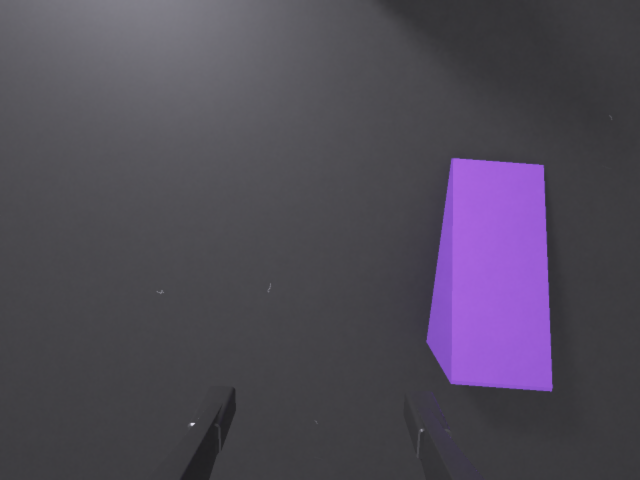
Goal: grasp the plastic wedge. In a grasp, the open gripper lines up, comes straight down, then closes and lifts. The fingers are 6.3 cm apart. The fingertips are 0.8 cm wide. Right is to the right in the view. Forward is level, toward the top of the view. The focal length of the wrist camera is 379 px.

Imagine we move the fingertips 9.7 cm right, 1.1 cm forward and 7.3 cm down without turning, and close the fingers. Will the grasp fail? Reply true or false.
false

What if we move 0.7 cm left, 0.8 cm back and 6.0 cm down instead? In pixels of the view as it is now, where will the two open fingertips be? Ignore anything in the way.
[250, 345] and [367, 348]

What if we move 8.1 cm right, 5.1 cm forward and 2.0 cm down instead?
[443, 255] and [602, 258]

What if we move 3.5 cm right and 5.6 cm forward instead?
[331, 254] and [513, 258]
